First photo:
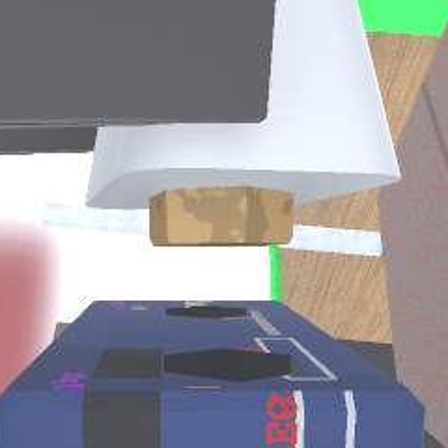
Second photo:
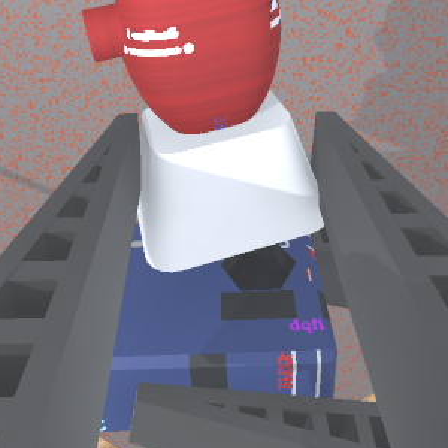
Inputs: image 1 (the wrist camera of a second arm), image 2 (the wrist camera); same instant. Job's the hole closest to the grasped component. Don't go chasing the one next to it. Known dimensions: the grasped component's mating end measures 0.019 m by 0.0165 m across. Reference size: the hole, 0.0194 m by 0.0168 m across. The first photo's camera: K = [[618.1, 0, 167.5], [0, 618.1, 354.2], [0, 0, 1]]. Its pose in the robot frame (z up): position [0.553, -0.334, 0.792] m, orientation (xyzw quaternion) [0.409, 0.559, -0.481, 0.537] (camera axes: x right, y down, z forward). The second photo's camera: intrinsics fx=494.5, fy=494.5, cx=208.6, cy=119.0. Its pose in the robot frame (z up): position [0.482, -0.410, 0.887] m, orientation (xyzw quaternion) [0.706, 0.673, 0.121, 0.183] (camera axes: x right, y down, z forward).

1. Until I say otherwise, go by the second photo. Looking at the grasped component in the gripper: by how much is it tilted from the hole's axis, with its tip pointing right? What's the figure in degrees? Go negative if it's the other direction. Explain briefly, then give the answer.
Tip at [230, 225]
50 mm back along its center line: [199, 29]
If it were straight, that would be at [217, 26]
The difference has a component of 17.5 px left
At about 5.24 px/mm, that's 17.5 / 5.24 = 3.3 mm
Its rear end leans asin(3.3 / 50) = 4° that way, so its tip points right
Answer: +4

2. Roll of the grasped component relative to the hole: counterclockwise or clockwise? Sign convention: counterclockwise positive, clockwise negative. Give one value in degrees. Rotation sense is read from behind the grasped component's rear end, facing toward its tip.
+14

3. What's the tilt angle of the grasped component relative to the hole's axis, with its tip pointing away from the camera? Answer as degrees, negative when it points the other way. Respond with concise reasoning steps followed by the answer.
Tip at [230, 225]
50 mm back along its center line: [199, 29]
If it were straight, that would be at [217, 26]
The difference has a component of 1.0 px towards the camera
At about 1.78 px/mm, that's 1.0 / 1.78 = 0.6 mm
Its rear end leans asin(0.6 / 50) = 1° that way, so its tip points away from the camera
Answer: +1

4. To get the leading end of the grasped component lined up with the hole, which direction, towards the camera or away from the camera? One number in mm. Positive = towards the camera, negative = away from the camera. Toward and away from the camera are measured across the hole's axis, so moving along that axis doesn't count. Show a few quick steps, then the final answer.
The second photo: tip at [230, 225], hole at [258, 263]
The first photo: tip at [219, 245], hole at [231, 362]
Let g be the gap along the axis, d the offset away from the second photo's camera, and s the offset to the right in the second photo
s ≈ -6.5 mm
In the second photo it looks 8.8 mm out along the axis: 0.69 g + 0.72 d + 0.03 s = 8.8
In the first photo it looks 15.4 mm out along the axis: 0.98 g + 0.02 d - 0.21 s = 15.4
Solving: g = 14.3 mm, d = -1.3 mm
Answer: -1.3

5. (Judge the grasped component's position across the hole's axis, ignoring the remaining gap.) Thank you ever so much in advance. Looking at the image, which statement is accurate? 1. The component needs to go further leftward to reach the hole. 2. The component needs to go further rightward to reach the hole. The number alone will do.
2

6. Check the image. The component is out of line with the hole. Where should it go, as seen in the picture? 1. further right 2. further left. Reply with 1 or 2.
1
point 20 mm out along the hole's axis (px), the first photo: [234, 198]
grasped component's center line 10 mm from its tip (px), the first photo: [219, 166]
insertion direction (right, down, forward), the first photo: [0.00, 0.98, 0.20]
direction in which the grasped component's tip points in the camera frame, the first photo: [0.01, 0.99, 0.14]
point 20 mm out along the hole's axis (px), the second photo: [256, 202]
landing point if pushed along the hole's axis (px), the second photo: [232, 268]
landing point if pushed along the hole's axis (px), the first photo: [217, 352]

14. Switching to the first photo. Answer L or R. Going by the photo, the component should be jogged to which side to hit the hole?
R

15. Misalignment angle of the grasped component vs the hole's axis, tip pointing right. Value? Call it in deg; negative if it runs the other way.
+1
